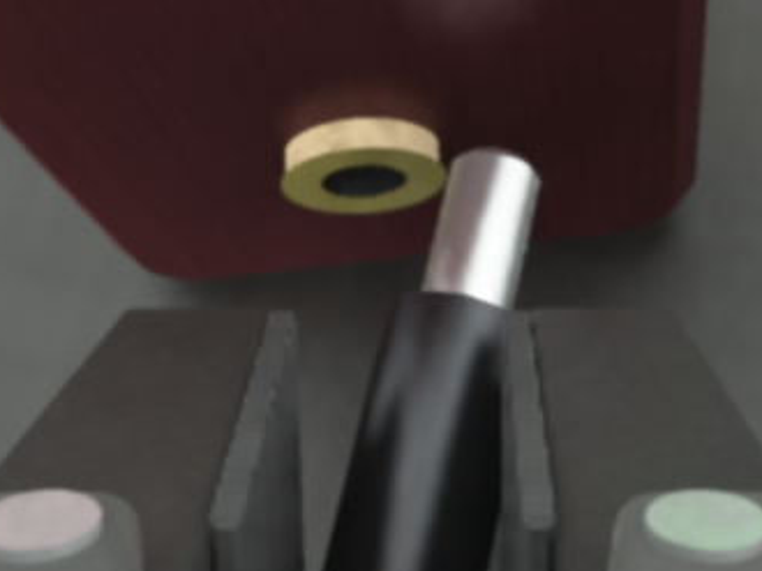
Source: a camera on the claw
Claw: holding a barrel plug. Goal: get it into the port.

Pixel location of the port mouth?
x=364, y=181

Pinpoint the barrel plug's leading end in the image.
x=497, y=163

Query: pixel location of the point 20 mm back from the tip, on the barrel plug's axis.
x=428, y=467

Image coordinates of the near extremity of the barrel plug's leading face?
x=498, y=148

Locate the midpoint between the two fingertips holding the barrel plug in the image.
x=401, y=492

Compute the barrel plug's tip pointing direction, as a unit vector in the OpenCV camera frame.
[0.21, -0.89, 0.40]

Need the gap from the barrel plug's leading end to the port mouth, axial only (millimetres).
2.7 mm

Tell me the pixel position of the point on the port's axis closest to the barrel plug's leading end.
x=366, y=218

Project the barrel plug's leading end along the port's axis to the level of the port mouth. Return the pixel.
x=494, y=124

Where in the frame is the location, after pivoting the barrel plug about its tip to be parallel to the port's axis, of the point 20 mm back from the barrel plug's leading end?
x=528, y=480

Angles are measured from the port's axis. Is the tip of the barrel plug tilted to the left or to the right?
The tip is tilted to the right.

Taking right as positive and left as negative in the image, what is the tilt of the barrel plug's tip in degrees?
16°

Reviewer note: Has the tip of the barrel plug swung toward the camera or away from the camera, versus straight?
The tip has swung 5° away from the camera.

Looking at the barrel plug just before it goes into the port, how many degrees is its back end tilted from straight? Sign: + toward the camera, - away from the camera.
+5°

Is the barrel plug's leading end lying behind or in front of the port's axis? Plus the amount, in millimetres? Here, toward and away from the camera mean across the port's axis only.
in front, 7.5 mm

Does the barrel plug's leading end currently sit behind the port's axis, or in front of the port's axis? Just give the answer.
in front

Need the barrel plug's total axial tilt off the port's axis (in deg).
17°
